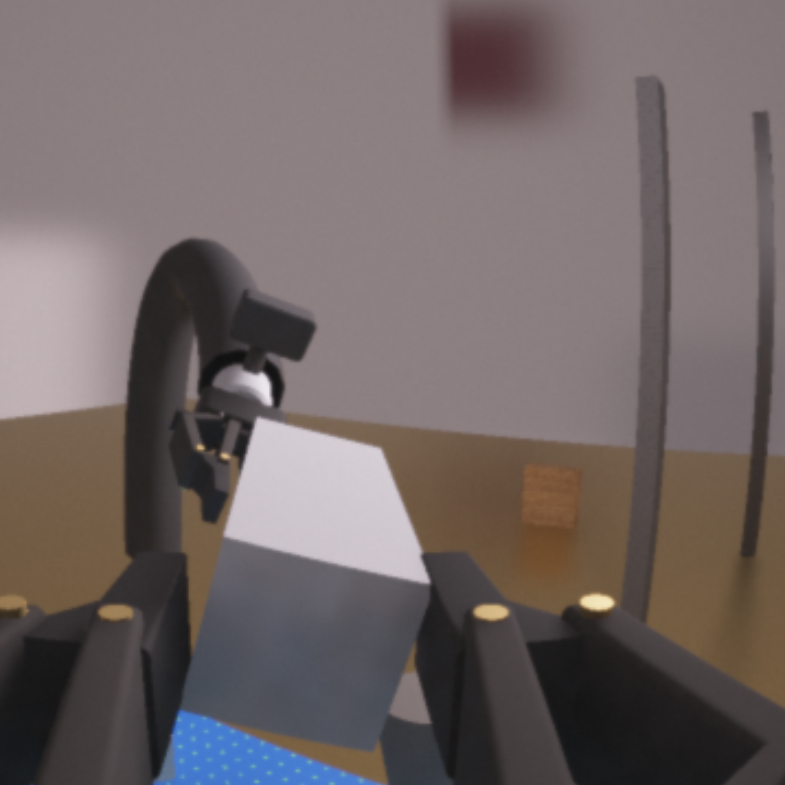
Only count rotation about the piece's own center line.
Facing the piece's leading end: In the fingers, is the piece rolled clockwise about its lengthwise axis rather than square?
no

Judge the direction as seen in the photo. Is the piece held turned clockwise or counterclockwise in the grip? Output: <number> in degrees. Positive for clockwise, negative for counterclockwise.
15

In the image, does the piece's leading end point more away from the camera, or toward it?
away

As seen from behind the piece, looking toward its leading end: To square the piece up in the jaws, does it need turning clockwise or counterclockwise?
counterclockwise
